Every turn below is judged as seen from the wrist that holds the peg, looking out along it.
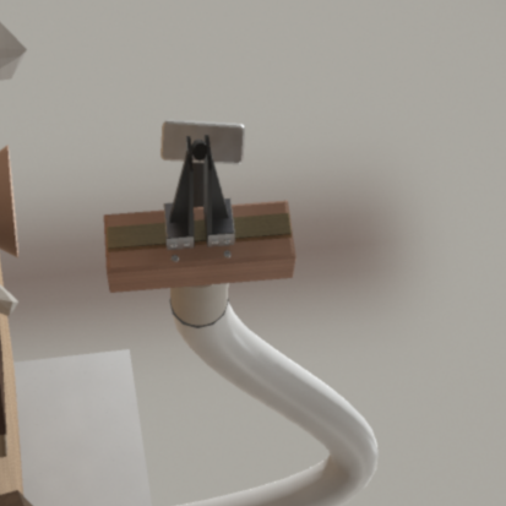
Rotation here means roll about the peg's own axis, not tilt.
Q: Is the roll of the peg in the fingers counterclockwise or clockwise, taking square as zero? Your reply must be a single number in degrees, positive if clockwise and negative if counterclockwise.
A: -17
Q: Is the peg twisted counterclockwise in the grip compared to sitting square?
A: Yes
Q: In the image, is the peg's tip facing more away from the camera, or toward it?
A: Toward
